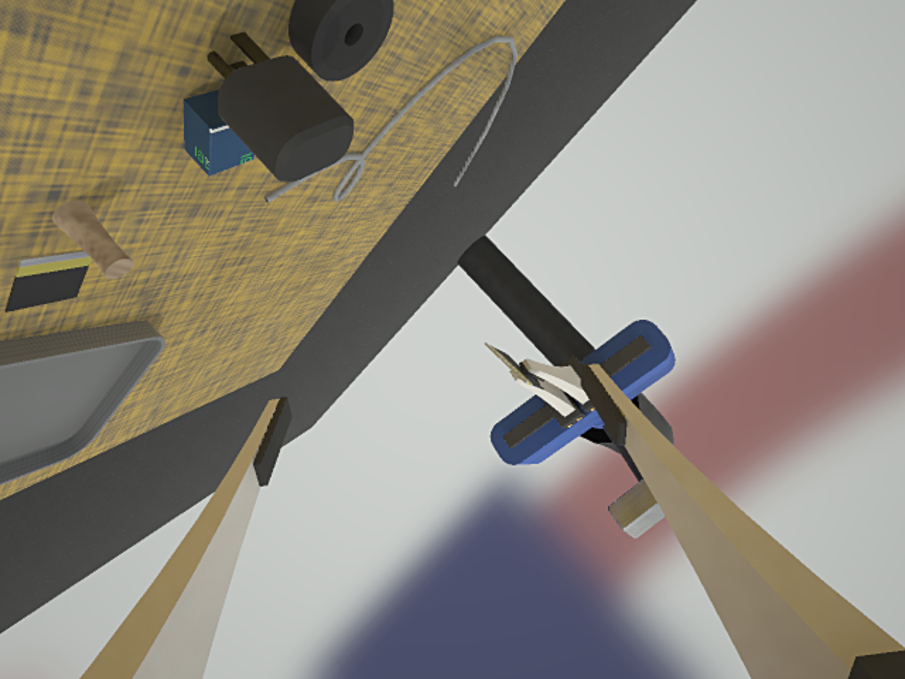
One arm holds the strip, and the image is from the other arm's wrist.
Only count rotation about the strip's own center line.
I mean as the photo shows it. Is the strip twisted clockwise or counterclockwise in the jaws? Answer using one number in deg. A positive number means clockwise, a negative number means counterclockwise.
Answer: -11
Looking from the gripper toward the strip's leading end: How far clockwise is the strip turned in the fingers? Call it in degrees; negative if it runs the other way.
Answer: +11
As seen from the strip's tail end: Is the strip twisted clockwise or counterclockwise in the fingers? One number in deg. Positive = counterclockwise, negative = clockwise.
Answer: -11
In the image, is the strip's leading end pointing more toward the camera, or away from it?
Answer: Toward
